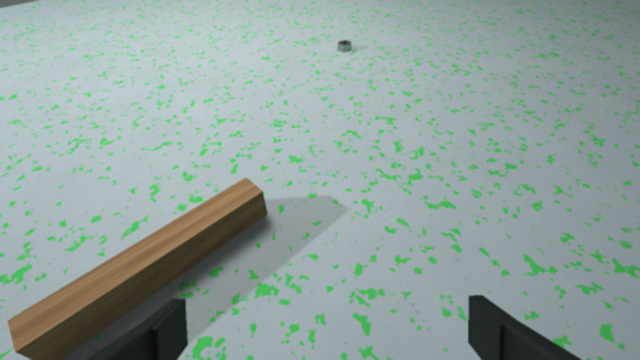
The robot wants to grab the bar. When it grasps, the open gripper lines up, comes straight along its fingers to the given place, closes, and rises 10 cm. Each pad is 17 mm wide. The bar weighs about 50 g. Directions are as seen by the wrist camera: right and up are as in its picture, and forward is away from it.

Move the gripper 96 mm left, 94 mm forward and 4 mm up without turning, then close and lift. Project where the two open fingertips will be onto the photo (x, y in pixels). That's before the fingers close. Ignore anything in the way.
(104, 250) and (254, 248)

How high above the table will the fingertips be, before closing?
14 mm

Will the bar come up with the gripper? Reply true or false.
true

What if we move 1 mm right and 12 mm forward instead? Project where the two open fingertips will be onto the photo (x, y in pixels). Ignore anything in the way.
(204, 307) and (456, 304)

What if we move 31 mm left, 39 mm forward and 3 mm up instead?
(157, 277) and (364, 275)

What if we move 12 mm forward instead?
(199, 308) and (452, 305)

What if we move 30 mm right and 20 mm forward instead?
(277, 299) and (515, 297)

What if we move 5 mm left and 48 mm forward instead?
(218, 279) and (413, 276)

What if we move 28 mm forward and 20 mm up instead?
(214, 249) and (437, 246)

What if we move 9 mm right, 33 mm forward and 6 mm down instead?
(236, 302) and (452, 300)
